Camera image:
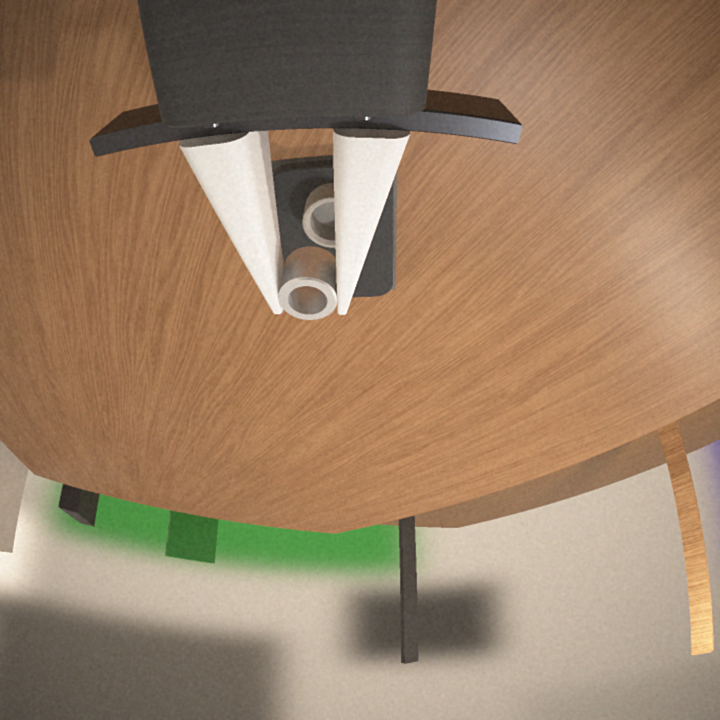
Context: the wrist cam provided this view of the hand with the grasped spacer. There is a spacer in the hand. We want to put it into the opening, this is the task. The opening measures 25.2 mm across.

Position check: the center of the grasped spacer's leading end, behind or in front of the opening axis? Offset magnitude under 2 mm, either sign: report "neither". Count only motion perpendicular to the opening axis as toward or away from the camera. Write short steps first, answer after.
Leading end at (311, 268), opening at (332, 223)
Gap along the axis ≈ 65.9 mm
Pushed straight in, it lands at (324, 185)
Its miss has a component of 37.5 px toward the viewer
Scale that way ≈ 1.63 px/mm
Offset = 37.5 / 1.63 = 23.0 mm
Answer: in front
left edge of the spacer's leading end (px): (284, 265)
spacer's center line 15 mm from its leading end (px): (308, 295)
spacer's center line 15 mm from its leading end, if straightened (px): (308, 296)
